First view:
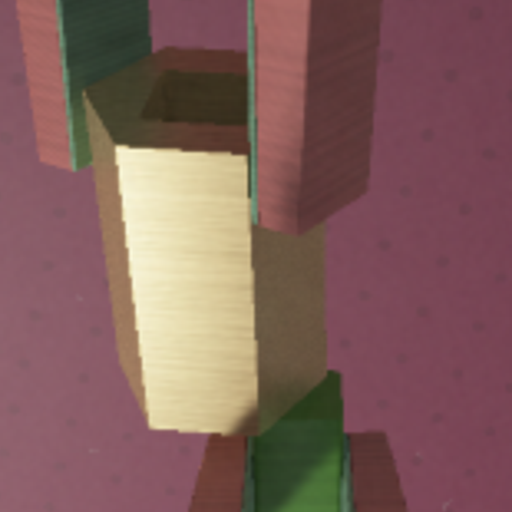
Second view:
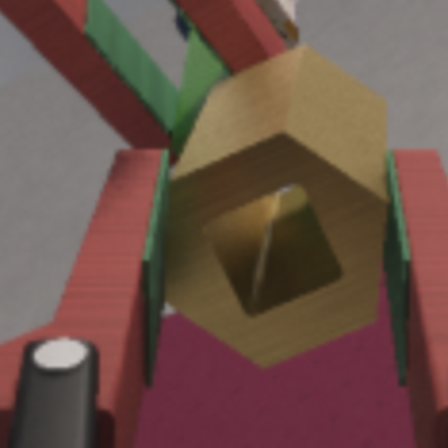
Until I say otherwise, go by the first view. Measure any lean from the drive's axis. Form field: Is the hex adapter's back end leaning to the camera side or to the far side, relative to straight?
The back end leans 9° to the camera side.
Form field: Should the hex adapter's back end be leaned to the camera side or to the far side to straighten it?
The back end should be leaned 9° to the far side.
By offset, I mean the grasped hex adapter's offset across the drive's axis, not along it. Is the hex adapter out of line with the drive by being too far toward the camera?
No
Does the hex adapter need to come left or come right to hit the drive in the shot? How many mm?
Right, 10.7 mm
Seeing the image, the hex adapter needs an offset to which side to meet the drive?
The right
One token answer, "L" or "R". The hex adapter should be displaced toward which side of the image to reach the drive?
R
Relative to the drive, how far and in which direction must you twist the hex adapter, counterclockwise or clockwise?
Twist it 8° counterclockwise.
